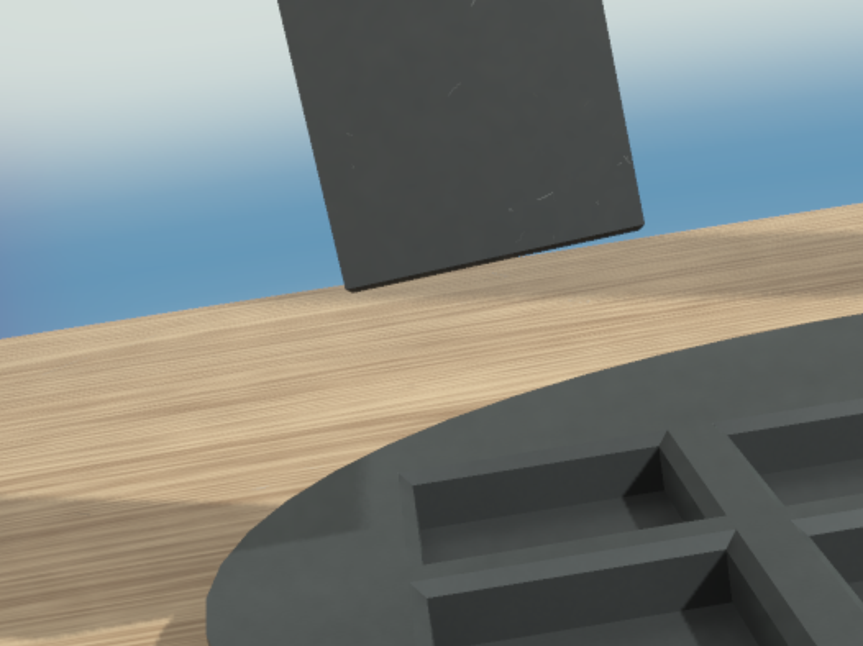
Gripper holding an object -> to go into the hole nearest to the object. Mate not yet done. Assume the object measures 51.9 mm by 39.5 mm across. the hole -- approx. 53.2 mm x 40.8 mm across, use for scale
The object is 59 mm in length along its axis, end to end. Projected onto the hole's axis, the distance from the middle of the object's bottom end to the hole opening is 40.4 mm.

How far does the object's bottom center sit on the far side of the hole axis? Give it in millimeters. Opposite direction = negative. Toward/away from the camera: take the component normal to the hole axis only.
-10.7

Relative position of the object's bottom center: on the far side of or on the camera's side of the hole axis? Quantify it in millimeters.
Camera's side, 10.7 mm
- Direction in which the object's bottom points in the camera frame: [0.20, 0.93, 0.30]

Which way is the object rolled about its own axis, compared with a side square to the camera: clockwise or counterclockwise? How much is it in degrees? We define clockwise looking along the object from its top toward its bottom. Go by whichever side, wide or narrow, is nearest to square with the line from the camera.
Counterclockwise, 2°
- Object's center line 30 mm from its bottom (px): x=437, y=21
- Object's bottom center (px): x=484, y=239

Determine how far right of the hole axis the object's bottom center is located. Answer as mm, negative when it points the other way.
-3.9
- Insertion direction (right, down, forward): [0.14, 0.94, 0.31]
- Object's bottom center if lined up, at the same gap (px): x=509, y=225
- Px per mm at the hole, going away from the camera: 1.6
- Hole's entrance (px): x=549, y=492

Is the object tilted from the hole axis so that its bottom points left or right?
Right

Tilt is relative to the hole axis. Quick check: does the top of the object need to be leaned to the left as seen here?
No.
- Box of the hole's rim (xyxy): [410, 434, 710, 561]
